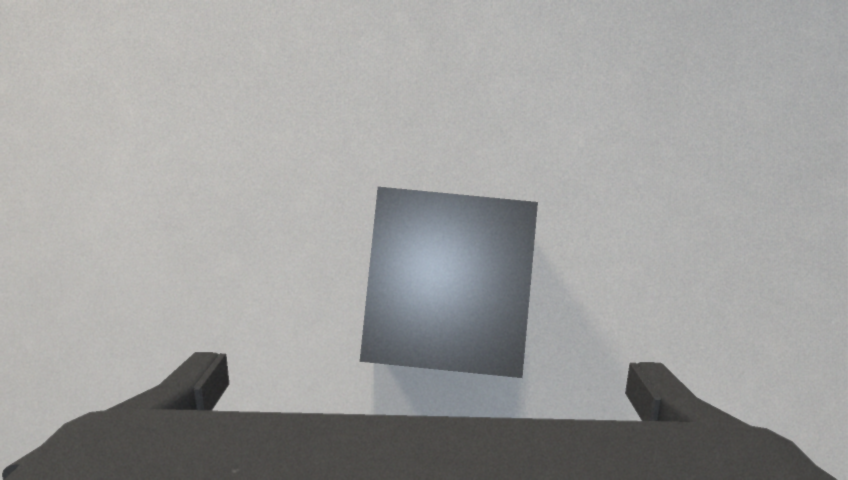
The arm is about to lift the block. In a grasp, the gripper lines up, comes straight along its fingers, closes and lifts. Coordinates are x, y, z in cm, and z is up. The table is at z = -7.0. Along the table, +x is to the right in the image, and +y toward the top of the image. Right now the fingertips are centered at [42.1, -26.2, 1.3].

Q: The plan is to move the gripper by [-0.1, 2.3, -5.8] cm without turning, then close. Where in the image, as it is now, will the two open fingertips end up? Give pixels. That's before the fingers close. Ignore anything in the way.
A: [285, 276] and [564, 281]

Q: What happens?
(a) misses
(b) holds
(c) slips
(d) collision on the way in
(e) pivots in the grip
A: b
